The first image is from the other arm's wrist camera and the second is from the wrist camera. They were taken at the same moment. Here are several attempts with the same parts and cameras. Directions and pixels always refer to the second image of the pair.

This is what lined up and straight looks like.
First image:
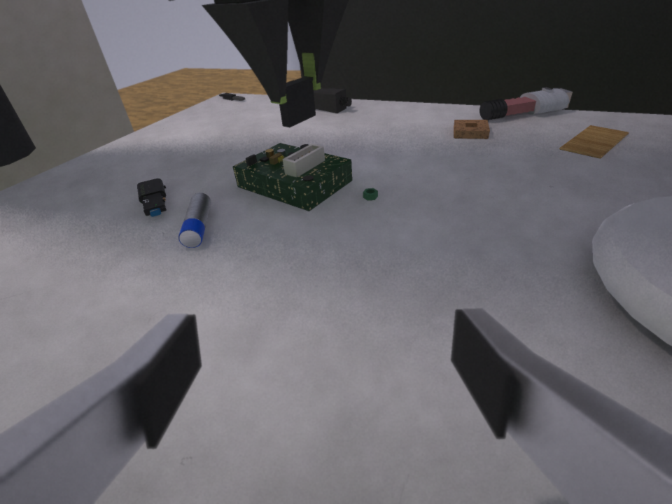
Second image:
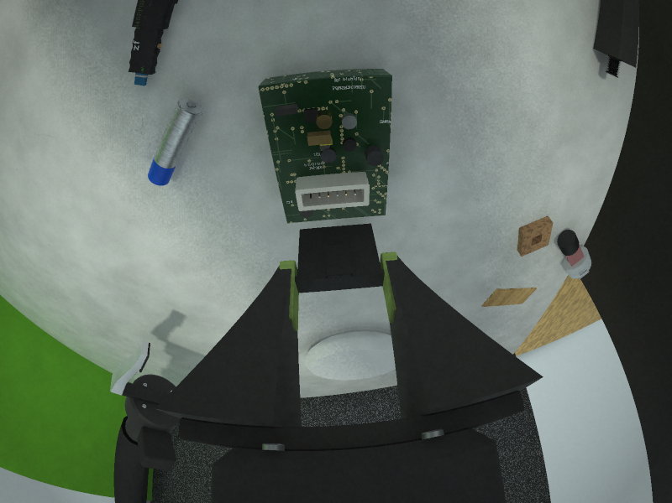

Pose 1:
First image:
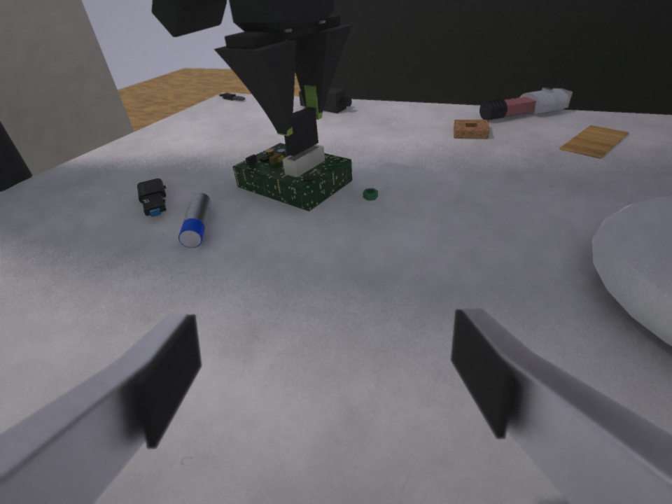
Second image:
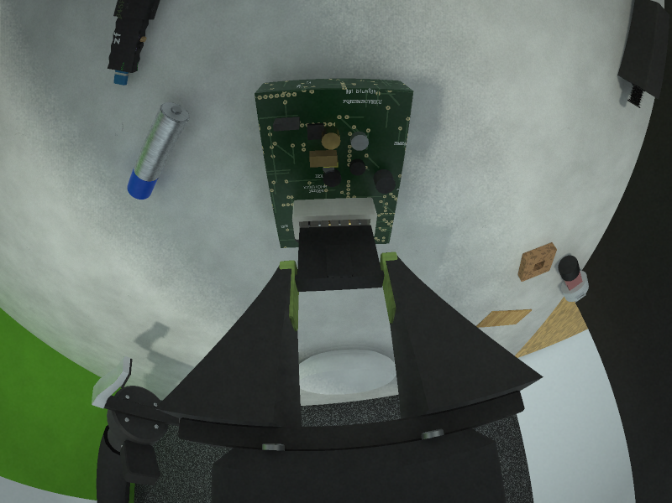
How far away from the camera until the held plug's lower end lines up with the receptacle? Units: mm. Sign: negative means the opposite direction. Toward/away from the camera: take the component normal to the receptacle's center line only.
0.0

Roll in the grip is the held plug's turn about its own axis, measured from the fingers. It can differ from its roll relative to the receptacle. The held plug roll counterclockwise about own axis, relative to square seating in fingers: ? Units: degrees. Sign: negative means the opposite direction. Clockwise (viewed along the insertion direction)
-3

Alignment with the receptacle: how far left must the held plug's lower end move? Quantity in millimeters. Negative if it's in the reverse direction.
0.0

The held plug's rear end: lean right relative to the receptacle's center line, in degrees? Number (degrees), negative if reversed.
0

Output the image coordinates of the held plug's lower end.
(335, 231)

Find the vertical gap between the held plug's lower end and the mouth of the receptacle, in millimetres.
3.0 mm

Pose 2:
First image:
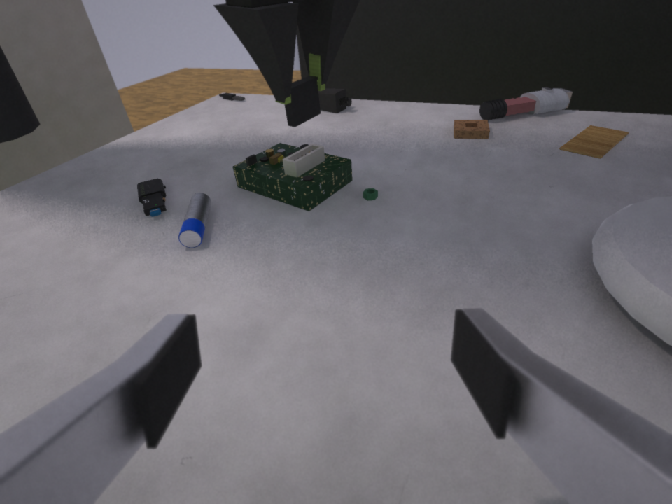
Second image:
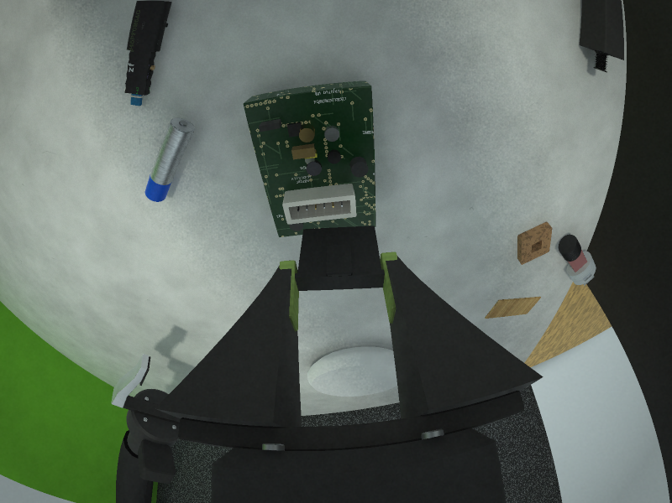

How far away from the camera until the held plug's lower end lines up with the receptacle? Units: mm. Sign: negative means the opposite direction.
2.9

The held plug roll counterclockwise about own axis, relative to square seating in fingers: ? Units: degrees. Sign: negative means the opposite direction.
0

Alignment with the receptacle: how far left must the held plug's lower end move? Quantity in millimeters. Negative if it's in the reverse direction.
7.9

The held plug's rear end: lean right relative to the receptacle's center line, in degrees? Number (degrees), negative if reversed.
-3

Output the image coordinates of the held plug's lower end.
(339, 233)

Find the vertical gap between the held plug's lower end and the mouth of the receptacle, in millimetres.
21.6 mm

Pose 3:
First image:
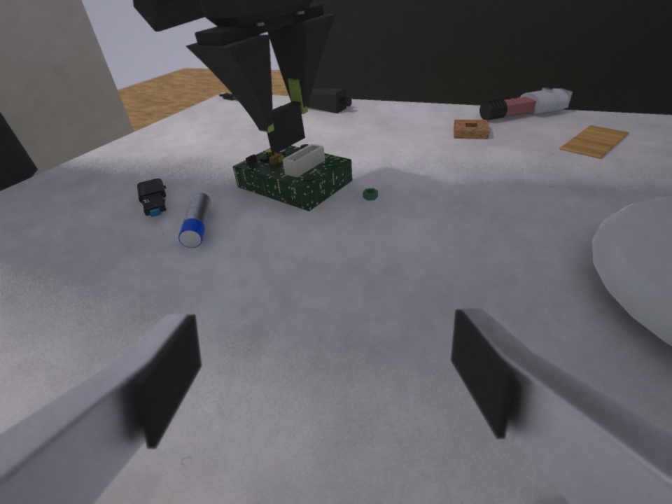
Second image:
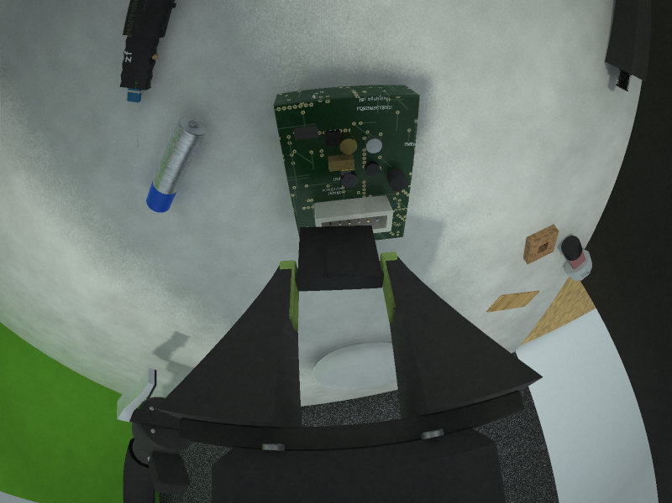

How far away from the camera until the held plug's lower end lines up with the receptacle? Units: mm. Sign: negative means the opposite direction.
6.3

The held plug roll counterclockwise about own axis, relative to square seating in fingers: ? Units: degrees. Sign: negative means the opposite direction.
-4

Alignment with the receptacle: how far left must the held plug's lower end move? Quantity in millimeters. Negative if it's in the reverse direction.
-8.3

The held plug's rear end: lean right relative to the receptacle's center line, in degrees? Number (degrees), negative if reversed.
-3

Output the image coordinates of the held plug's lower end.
(335, 231)

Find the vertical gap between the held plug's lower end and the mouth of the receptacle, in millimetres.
8.6 mm

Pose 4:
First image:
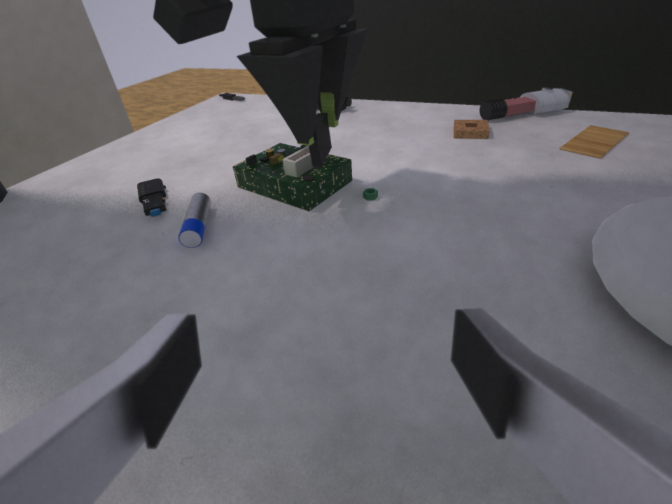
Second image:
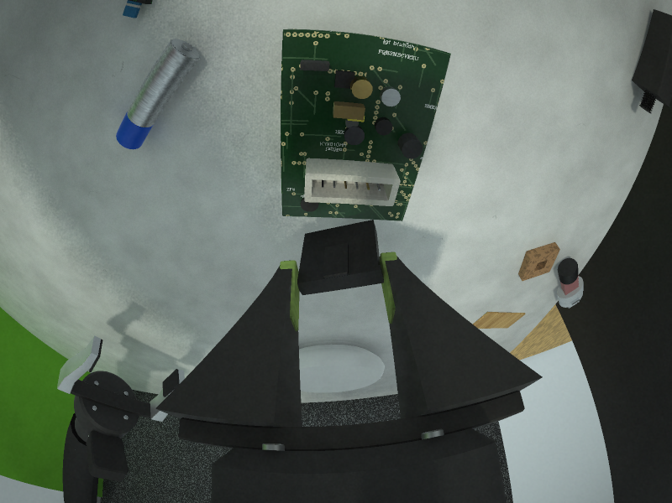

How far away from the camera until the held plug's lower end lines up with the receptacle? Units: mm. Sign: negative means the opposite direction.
-18.7

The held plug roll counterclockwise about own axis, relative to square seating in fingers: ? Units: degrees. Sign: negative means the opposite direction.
13

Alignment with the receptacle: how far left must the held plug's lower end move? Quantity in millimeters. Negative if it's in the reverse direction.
-6.4

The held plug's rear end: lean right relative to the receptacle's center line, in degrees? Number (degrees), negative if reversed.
-5

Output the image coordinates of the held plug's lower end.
(340, 232)

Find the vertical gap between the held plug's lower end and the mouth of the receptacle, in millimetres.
1.4 mm
